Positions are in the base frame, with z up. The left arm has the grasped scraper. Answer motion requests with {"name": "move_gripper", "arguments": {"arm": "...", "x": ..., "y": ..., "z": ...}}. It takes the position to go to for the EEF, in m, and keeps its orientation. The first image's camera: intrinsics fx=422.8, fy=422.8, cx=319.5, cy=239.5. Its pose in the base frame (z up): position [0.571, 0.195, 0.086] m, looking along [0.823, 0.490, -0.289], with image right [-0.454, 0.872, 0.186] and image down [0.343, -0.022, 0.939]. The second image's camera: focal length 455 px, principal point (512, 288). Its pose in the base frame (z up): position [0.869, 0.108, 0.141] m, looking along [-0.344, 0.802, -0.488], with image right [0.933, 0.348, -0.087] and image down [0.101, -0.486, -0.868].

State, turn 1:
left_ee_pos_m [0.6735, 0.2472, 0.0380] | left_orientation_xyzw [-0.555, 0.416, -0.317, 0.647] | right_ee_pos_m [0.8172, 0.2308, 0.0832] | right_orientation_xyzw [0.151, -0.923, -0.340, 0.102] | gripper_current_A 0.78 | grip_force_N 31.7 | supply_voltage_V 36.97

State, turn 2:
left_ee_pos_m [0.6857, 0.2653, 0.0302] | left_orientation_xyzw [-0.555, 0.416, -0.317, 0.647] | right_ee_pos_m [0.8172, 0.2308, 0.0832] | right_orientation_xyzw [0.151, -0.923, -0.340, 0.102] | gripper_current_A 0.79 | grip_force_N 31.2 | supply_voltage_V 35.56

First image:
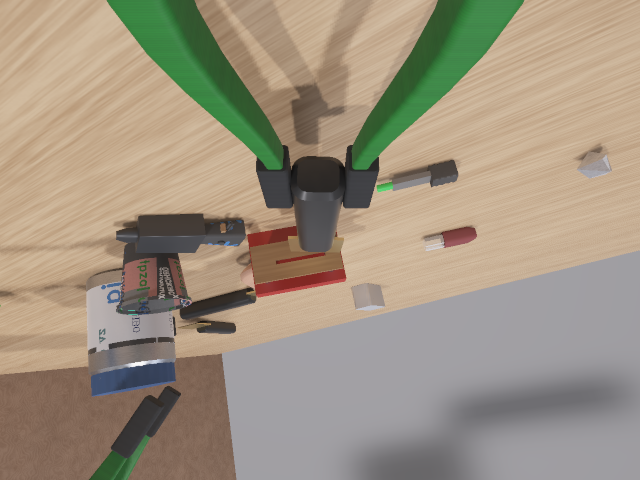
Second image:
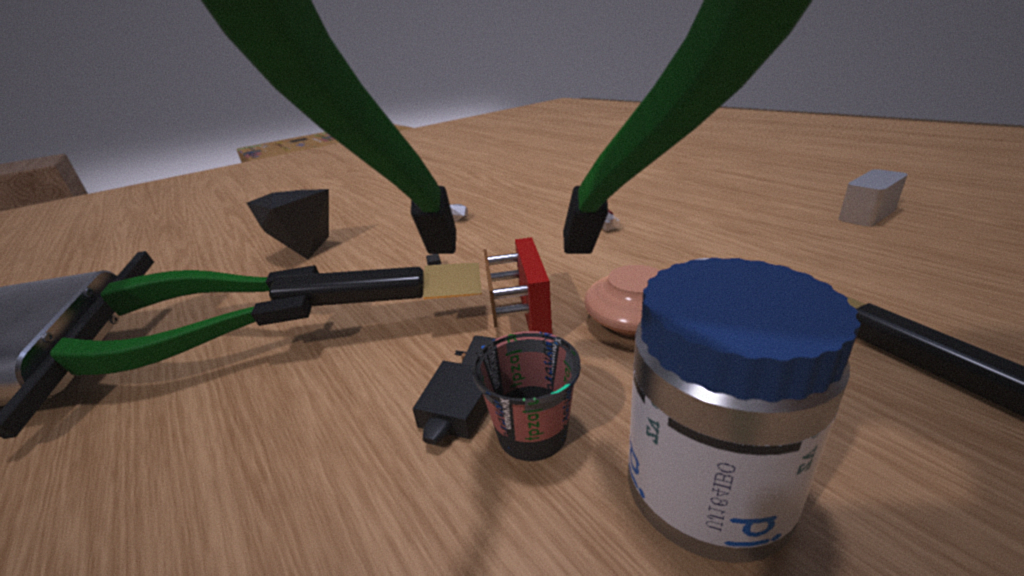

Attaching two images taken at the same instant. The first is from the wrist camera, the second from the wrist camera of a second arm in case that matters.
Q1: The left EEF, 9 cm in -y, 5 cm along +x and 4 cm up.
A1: {"name": "move_gripper", "arguments": {"arm": "left", "x": 0.7357, "y": 0.1753, "z": 0.0702}}
